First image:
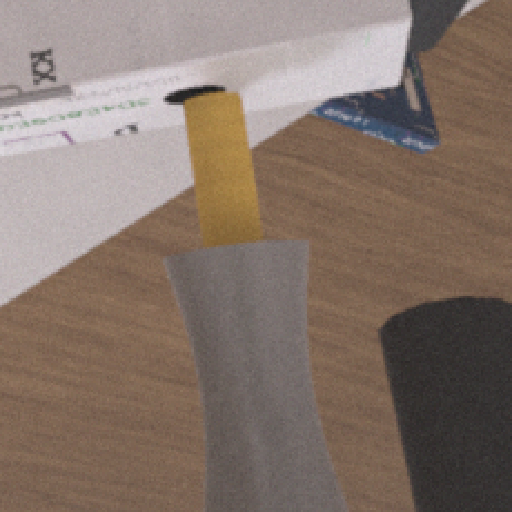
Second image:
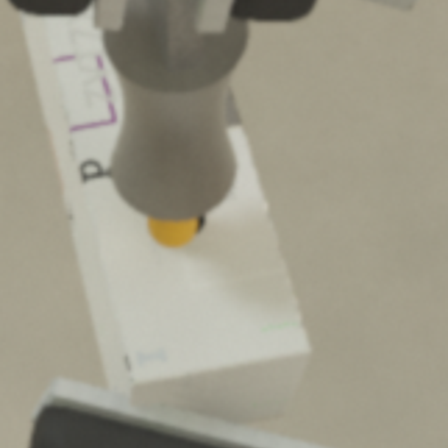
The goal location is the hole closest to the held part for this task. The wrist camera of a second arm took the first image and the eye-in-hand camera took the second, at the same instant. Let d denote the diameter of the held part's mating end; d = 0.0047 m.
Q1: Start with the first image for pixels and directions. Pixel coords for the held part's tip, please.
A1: (211, 99)

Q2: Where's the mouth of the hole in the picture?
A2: (194, 95)

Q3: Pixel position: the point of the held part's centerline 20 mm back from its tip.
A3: (248, 341)

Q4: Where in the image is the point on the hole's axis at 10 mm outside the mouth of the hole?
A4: (213, 213)

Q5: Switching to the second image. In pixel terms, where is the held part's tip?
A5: (172, 227)

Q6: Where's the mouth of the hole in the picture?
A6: (180, 215)

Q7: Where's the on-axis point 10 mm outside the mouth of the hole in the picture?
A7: (189, 167)

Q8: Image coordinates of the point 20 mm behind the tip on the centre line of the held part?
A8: (173, 125)

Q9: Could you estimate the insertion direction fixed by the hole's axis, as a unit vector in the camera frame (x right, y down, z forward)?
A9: [0.05, 0.48, 0.88]

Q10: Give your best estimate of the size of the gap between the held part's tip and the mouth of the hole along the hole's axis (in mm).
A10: 0.3

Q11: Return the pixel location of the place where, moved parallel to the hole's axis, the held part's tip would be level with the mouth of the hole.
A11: (172, 228)

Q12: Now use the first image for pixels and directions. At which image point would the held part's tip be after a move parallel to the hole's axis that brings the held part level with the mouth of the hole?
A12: (211, 95)

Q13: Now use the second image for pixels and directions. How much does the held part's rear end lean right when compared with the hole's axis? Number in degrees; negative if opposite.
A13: -4

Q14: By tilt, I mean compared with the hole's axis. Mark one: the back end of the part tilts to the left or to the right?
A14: left

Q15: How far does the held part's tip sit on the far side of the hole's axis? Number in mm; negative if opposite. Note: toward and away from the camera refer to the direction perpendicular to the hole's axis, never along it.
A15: -1.6

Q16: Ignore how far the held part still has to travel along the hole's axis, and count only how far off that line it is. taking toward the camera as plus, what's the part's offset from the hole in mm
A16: +1.6 mm
